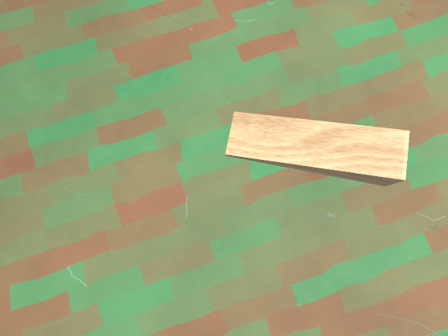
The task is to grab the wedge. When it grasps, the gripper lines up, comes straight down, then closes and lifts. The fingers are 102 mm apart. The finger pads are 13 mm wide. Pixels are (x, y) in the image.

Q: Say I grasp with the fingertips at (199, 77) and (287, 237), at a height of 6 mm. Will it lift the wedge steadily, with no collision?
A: No.
